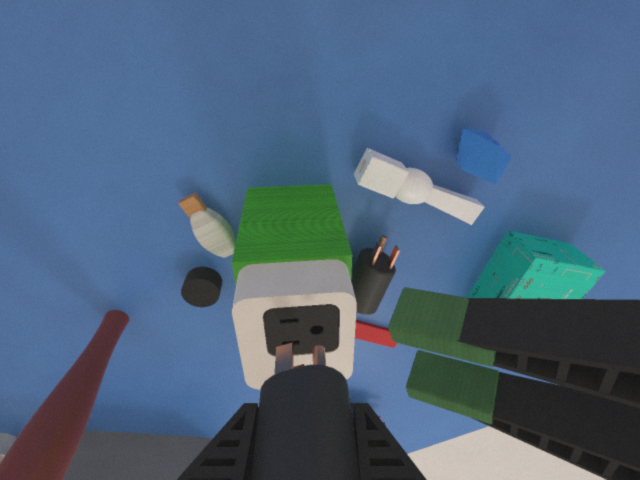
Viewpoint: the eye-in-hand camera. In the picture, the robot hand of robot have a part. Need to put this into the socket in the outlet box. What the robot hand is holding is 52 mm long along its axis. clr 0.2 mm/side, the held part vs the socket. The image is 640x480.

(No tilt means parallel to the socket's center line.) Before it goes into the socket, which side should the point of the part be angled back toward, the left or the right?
It should be angled back toward the left.
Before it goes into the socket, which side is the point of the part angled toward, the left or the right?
It's angled toward the right.
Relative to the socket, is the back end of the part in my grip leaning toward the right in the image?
No
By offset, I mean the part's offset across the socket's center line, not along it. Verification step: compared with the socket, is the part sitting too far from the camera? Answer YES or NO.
NO
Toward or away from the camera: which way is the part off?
Toward the camera
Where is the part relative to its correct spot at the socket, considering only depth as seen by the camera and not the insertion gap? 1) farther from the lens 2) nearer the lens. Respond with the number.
2
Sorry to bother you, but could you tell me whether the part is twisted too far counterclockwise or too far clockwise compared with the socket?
Counterclockwise
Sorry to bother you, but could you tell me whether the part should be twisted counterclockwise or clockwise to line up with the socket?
Clockwise
